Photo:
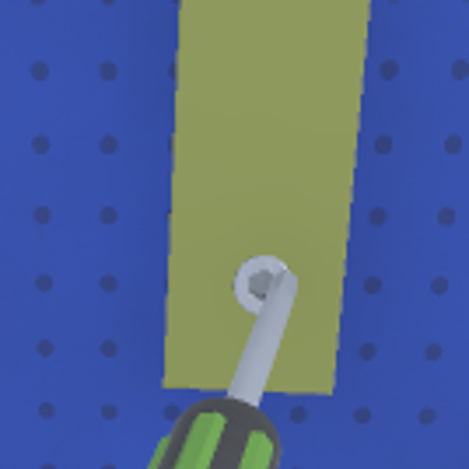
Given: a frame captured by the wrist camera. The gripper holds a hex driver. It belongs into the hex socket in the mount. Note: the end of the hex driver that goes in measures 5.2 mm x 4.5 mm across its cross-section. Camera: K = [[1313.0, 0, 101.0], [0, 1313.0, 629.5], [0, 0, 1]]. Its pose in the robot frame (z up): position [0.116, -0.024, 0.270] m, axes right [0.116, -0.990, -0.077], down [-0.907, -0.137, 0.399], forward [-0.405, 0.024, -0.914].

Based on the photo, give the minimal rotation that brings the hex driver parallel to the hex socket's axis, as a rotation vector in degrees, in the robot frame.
[8, 12, 0]

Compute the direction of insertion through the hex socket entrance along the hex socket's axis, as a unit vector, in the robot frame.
[0.00, 0.00, -1.00]

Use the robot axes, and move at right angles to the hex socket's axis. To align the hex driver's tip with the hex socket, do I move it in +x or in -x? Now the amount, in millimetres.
-x, 1 mm

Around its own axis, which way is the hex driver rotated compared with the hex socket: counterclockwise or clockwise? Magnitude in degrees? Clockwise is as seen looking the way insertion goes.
Hard to tell from this view: probably between 8° clockwise and 22° counterclockwise. I'd look again from closer, or from another side.

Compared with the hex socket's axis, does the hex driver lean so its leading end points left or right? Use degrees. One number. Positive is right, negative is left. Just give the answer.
9

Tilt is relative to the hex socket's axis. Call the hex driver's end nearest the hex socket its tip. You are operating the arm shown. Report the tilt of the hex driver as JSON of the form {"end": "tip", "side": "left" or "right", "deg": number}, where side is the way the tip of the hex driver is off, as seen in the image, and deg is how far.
{"end": "tip", "side": "right", "deg": 9}

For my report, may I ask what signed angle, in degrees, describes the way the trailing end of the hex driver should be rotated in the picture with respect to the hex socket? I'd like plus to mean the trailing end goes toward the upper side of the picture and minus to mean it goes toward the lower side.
+11°

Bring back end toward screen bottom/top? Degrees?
Toward screen top, 11°

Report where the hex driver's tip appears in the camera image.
(285, 282)

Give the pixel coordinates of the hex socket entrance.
(262, 285)

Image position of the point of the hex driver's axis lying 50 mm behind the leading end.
(245, 393)

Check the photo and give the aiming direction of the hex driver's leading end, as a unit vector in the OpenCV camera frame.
[0.24, -0.56, 0.79]

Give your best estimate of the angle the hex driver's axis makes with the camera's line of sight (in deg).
21°

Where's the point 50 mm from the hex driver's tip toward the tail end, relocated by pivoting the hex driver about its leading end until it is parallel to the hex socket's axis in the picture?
(302, 333)

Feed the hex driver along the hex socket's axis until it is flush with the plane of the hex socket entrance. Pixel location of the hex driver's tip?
(285, 281)

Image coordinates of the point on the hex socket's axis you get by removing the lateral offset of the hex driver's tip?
(263, 287)
